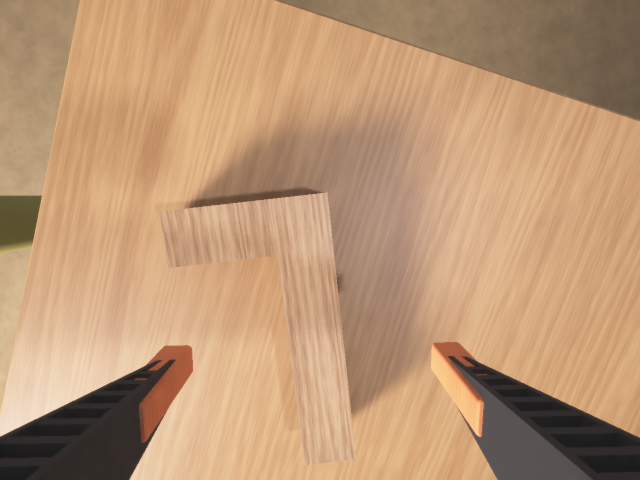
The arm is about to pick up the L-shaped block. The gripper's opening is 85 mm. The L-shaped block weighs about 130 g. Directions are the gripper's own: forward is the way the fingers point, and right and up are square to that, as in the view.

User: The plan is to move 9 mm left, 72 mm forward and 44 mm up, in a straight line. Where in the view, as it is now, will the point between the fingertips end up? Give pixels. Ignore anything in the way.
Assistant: (296, 220)

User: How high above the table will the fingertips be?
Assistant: 27 mm

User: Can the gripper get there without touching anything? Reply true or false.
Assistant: false

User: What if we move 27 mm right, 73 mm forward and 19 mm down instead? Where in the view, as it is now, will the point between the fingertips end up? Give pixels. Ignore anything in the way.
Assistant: (360, 328)

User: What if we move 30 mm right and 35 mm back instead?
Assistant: (431, 421)

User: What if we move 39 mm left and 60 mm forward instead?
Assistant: (238, 304)

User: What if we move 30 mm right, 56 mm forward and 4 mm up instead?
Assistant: (369, 299)
